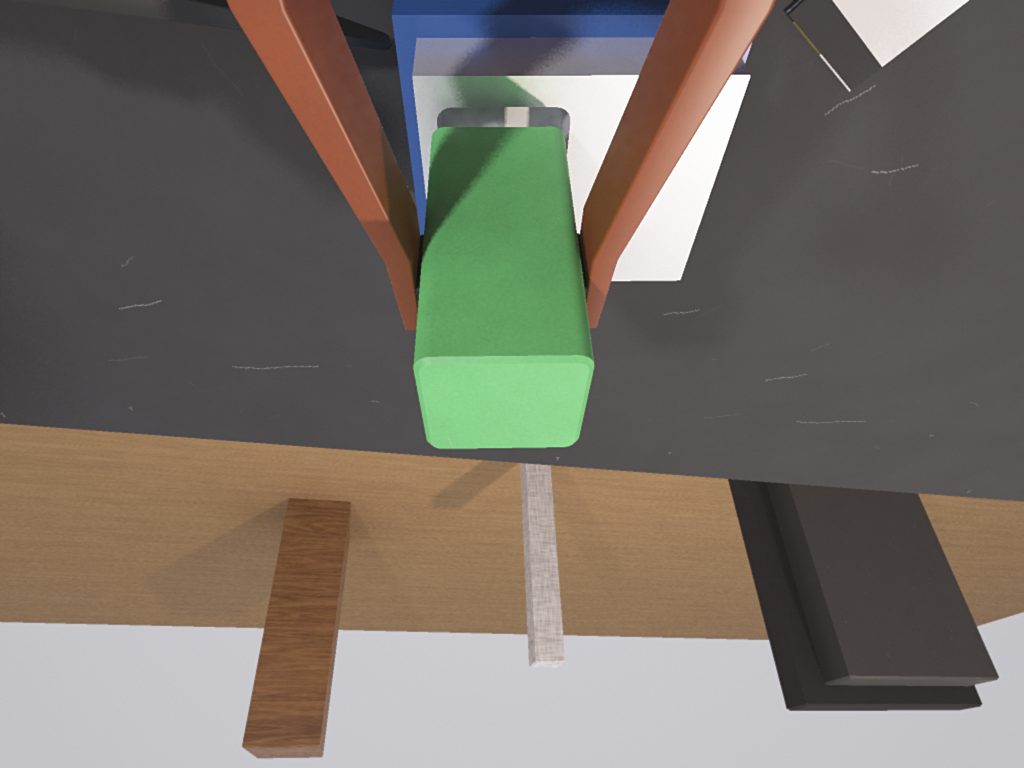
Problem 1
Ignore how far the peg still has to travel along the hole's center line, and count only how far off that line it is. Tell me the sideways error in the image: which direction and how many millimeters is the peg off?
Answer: Left, 1.9 mm

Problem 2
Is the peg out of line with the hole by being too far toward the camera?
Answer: No

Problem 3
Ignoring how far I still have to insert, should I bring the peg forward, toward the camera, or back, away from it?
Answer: I should bring it forward.
